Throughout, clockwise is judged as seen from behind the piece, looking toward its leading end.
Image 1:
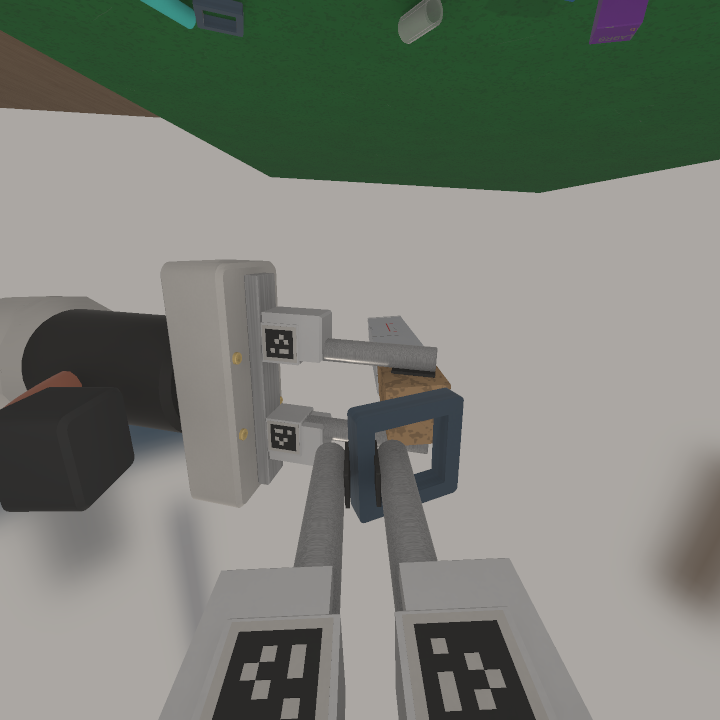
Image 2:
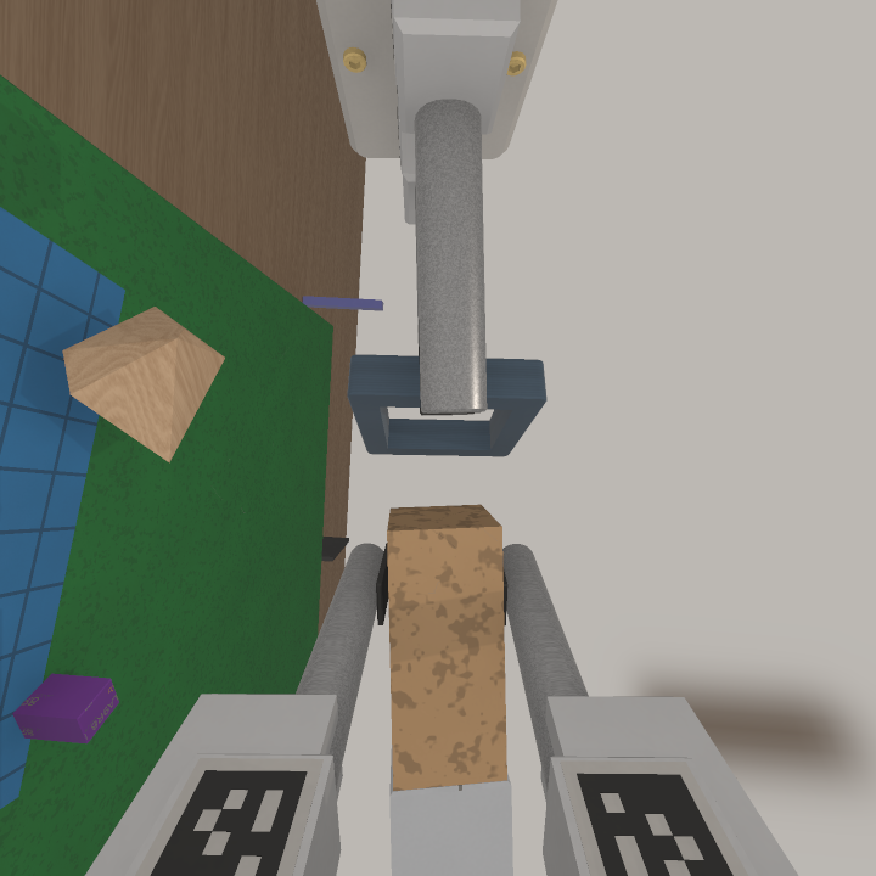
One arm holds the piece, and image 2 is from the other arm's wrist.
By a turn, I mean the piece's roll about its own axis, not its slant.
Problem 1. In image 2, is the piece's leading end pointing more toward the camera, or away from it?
Toward
